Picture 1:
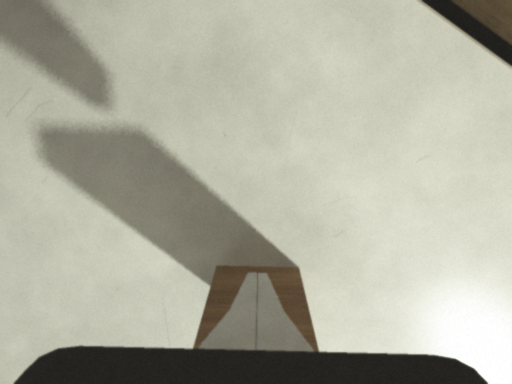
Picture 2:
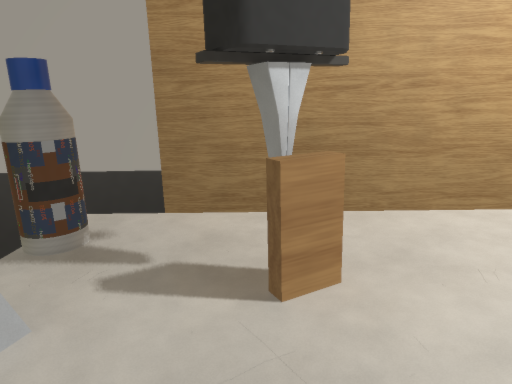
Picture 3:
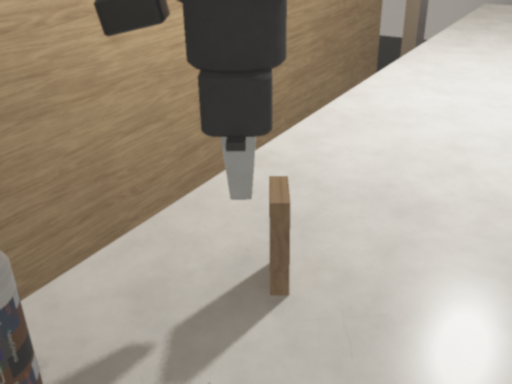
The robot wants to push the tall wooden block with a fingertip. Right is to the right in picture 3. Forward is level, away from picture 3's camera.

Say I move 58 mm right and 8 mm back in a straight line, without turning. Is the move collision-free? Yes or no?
No
